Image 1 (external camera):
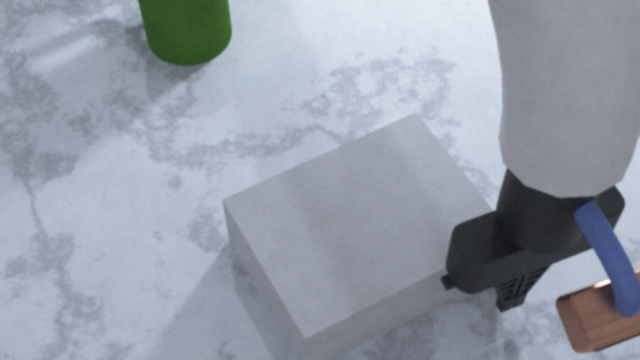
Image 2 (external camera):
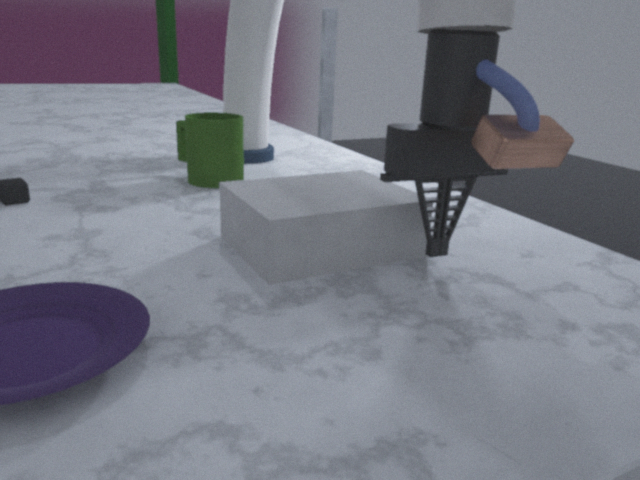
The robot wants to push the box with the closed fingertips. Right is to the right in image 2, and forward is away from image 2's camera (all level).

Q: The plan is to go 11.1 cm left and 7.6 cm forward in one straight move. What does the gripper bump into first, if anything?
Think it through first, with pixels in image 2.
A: Path of the gripper's tip: (436, 254) to (309, 221)
Height above the table: 1.4 cm to 1.4 cm
After 2.7 cm, a finger hits the box at (391, 204).
Answer: The box
